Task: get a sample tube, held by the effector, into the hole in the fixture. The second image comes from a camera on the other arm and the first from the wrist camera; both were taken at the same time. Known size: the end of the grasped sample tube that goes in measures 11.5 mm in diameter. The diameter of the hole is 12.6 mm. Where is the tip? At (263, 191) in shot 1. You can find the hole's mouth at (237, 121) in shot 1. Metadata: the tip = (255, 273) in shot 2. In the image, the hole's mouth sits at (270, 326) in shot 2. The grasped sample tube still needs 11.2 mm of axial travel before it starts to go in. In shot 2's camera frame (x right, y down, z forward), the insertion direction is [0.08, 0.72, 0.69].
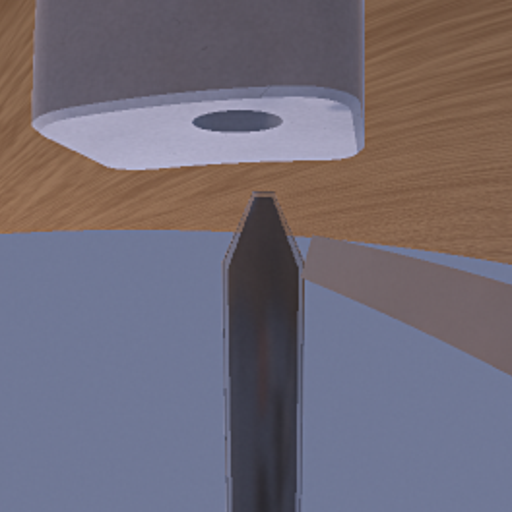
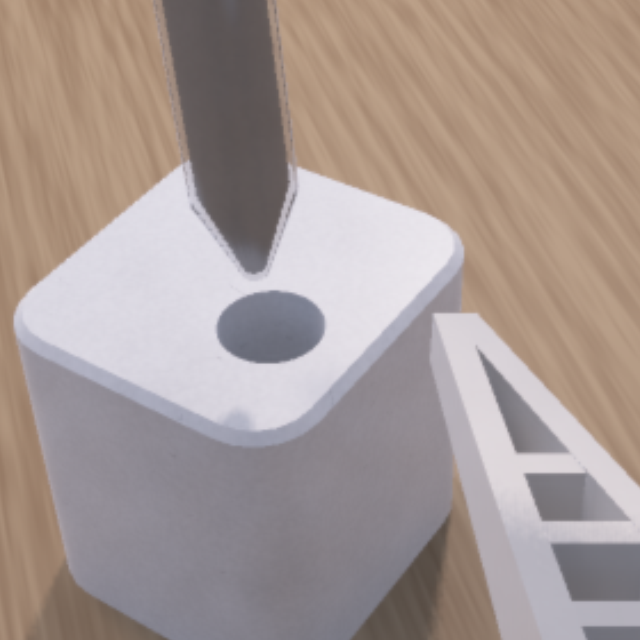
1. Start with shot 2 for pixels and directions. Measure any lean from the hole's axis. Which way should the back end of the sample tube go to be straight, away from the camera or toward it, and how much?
Toward the camera, 4 degrees.
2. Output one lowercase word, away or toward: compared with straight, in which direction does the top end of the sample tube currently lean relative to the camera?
away
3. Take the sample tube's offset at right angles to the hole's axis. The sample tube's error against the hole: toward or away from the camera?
Toward
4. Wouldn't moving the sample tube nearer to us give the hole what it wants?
No
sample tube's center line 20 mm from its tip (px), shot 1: (263, 328)
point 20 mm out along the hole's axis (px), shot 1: (237, 253)
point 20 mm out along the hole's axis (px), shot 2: (260, 184)
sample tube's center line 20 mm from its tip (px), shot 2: (231, 109)
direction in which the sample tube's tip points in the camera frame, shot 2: [0.14, 0.76, 0.63]
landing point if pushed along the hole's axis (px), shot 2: (261, 349)
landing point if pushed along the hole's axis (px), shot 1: (263, 117)
